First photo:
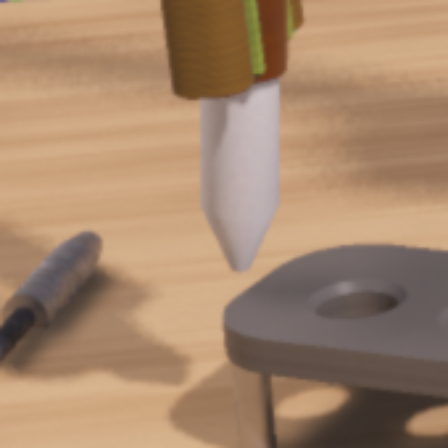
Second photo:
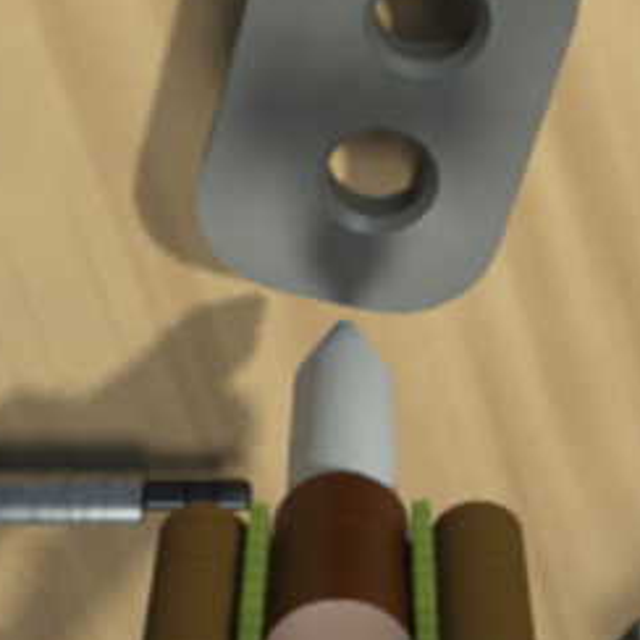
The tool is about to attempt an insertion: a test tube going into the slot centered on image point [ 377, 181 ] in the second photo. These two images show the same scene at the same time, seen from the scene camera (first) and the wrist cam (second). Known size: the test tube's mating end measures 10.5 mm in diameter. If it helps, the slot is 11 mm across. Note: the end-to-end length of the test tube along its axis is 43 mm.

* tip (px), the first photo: [240, 268]
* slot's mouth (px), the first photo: [356, 299]
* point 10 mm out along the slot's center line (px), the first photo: [350, 229]
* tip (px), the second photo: [344, 329]
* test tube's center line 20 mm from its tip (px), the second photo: [342, 462]
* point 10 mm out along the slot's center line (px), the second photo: [378, 241]
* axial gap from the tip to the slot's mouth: 3 mm
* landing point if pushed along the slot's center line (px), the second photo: [345, 311]
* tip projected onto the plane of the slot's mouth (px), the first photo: [242, 288]

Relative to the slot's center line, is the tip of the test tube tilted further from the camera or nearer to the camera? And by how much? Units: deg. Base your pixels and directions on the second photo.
5 deg further

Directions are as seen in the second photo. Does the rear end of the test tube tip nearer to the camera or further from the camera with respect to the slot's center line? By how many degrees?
5 deg nearer

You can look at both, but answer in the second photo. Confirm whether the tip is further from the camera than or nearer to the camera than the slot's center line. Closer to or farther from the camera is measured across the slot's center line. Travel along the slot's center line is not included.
further

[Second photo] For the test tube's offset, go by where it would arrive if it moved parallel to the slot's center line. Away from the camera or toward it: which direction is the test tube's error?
Away from the camera.

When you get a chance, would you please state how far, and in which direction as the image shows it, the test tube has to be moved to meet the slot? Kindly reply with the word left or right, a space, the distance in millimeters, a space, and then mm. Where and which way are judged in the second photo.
right 3 mm

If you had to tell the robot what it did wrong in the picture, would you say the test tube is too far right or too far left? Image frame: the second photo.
I'd say it's too far left.

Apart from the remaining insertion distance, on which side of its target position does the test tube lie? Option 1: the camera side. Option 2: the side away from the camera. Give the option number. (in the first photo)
2

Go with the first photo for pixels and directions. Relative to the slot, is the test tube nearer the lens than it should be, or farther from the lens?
Farther

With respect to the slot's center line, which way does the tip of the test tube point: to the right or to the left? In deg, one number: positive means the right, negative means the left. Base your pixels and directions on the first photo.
-5

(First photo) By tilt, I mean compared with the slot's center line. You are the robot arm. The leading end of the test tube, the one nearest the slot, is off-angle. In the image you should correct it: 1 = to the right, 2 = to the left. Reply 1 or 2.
1
